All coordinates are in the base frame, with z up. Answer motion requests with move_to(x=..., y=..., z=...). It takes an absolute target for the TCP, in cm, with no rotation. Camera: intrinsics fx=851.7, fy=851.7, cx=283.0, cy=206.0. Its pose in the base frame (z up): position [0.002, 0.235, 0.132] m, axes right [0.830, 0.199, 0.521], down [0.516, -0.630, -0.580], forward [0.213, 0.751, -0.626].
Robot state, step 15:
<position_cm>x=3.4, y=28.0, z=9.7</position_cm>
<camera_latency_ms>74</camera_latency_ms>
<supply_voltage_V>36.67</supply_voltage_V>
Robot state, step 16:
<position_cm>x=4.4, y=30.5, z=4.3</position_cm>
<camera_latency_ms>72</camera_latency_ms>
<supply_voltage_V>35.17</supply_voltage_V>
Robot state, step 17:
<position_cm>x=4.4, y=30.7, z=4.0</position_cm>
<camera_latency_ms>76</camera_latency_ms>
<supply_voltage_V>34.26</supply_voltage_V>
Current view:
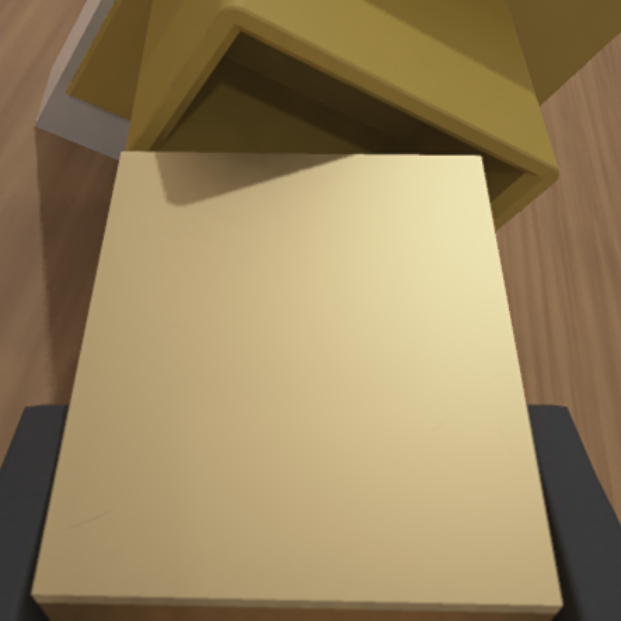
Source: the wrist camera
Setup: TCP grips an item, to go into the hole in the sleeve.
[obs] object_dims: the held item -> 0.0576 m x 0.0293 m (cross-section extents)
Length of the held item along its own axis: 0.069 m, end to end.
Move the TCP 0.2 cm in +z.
move_to(x=4.4, y=30.7, z=4.2)

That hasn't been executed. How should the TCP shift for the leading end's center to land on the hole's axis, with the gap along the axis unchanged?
move_to(x=4.8, y=30.8, z=4.7)
